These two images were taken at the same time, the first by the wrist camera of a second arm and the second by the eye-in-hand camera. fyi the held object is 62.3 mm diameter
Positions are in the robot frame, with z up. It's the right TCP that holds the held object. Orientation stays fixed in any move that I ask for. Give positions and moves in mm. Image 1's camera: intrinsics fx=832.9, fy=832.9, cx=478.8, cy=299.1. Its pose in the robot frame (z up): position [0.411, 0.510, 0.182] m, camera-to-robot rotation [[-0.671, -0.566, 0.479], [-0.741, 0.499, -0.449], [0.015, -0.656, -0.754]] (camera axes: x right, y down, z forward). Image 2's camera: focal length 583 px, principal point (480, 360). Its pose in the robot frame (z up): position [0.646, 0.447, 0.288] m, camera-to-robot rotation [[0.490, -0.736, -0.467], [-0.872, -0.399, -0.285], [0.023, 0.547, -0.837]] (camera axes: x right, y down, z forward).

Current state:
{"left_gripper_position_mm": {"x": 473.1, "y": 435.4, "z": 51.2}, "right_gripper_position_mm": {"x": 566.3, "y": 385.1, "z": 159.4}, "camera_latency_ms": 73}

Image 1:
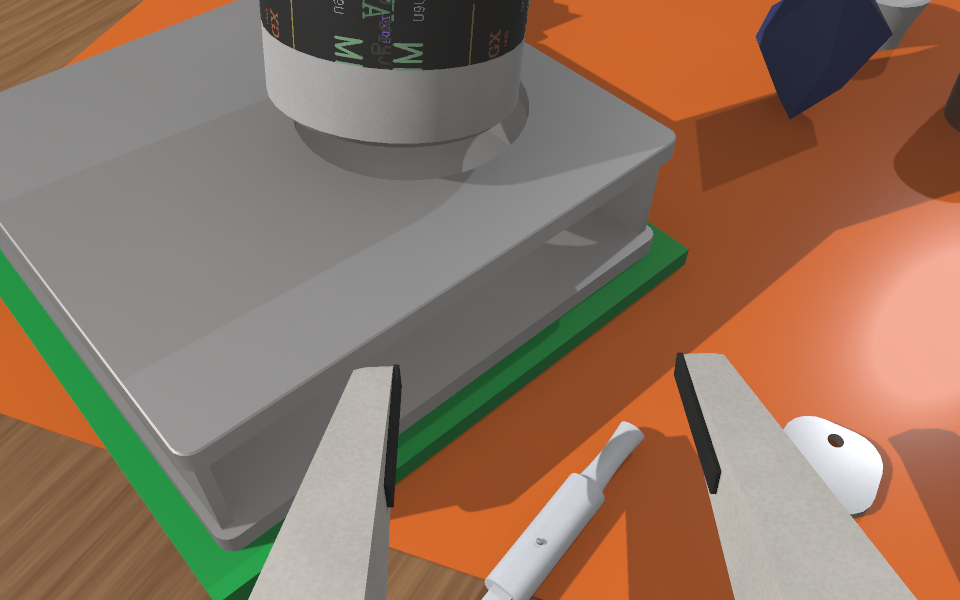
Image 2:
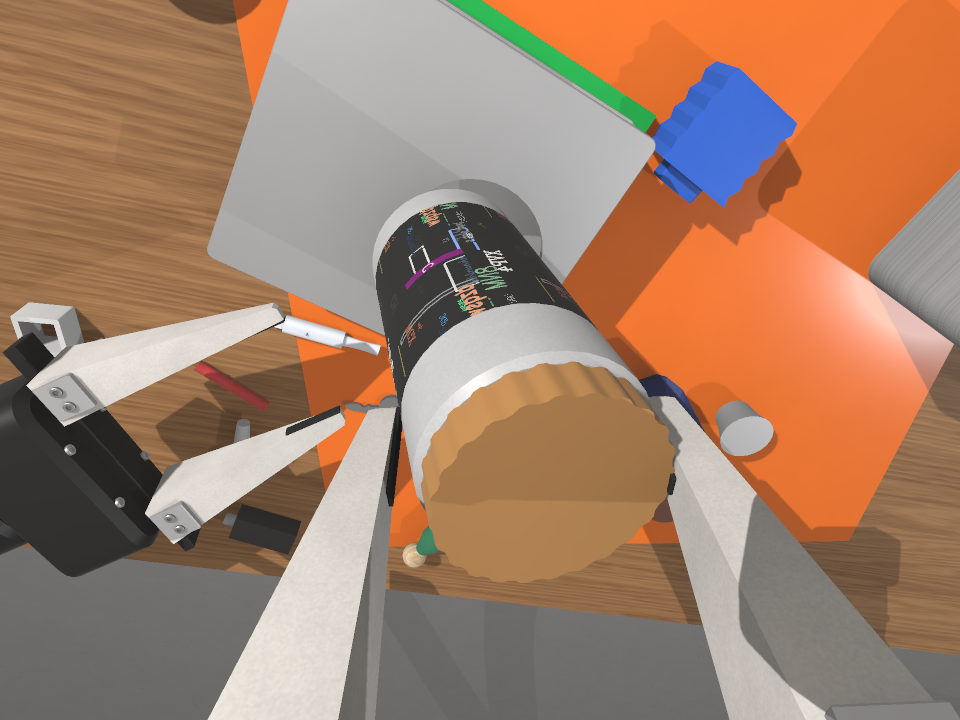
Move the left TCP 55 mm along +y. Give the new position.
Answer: {"x": 473.1, "y": 490.4, "z": 51.2}
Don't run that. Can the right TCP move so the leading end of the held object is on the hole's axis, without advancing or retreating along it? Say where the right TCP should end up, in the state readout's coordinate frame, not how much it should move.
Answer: {"x": 571.2, "y": 376.1, "z": 159.4}
